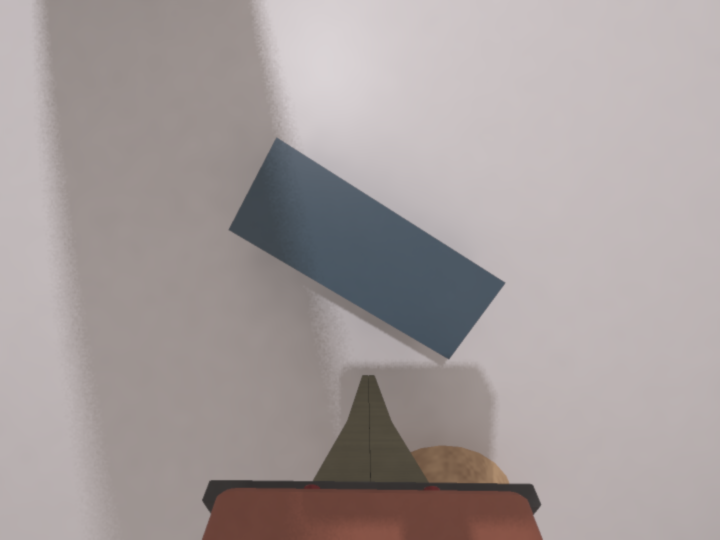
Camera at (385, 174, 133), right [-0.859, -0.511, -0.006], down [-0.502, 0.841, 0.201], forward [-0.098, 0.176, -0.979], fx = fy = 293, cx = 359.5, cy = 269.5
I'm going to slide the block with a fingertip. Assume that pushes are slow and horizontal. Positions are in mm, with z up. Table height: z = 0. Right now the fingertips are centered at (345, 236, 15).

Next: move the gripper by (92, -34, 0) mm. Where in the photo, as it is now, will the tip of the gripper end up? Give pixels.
(213, 204)

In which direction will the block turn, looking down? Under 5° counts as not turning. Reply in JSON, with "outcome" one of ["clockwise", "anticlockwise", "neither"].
{"outcome": "neither"}
